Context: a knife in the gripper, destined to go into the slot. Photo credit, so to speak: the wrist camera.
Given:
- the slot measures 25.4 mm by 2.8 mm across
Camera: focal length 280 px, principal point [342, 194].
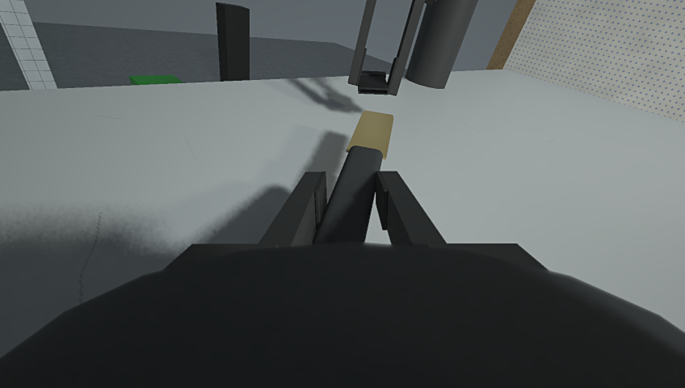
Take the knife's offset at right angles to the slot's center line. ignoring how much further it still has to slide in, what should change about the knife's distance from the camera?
make it farther
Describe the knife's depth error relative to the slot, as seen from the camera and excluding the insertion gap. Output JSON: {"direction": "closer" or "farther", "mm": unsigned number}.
{"direction": "closer", "mm": 3}
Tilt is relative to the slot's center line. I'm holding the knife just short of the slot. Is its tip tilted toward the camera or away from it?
Away from the camera.
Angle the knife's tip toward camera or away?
toward
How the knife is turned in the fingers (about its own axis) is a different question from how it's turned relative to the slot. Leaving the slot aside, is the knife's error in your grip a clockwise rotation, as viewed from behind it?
Yes
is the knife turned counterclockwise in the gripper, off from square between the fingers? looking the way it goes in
no
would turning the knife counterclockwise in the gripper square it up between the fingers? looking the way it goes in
yes
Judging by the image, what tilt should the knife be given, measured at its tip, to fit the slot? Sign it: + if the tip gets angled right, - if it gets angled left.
-11°
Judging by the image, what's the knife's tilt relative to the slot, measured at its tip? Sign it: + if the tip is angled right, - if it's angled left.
11°
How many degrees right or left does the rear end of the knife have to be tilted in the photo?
11° right.
